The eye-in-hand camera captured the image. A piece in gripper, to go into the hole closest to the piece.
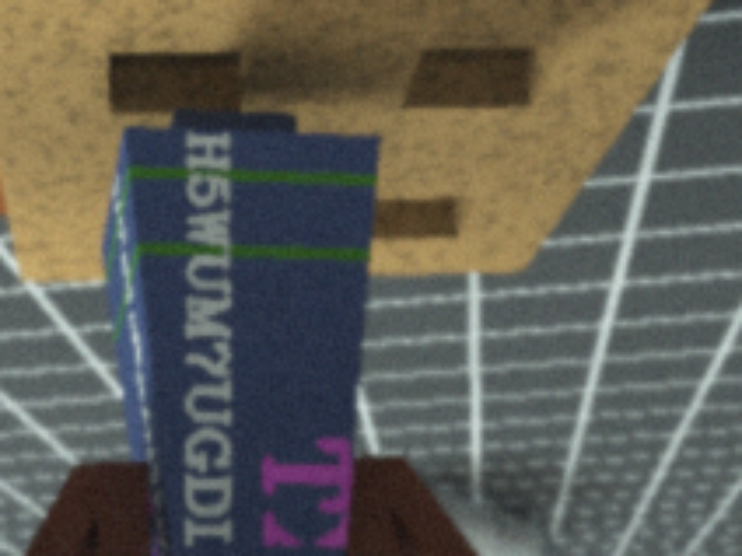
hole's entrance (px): [177, 84]
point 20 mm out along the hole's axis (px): [187, 338]
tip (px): [226, 134]

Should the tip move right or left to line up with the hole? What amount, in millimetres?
left, 4 mm

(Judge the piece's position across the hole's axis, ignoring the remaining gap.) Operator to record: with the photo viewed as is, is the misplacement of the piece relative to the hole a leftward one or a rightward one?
Rightward
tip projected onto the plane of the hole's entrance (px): [224, 98]
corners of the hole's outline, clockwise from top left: [108, 53], [251, 51], [242, 112], [109, 114]
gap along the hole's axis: 3 mm

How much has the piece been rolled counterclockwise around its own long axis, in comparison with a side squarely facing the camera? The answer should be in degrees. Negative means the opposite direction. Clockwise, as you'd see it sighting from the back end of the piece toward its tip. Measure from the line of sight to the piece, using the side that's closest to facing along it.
-9

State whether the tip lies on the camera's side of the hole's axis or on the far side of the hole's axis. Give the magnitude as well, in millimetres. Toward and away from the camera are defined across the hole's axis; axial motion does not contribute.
far side, 3 mm
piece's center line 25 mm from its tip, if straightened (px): [246, 468]
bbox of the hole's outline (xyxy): [108, 51, 251, 114]
